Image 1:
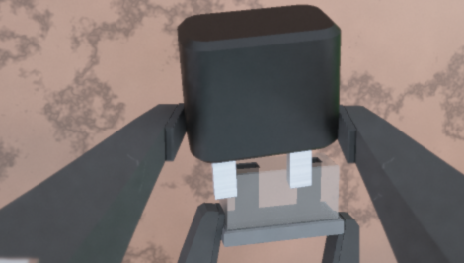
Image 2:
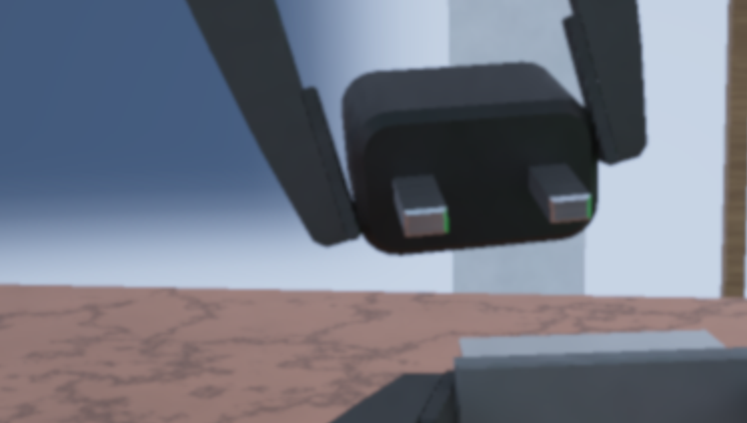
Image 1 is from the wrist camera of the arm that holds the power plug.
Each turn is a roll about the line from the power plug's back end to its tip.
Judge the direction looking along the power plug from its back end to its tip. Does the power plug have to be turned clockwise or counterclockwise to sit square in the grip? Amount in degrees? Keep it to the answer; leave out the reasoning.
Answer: 12° clockwise
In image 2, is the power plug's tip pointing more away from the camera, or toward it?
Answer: Toward
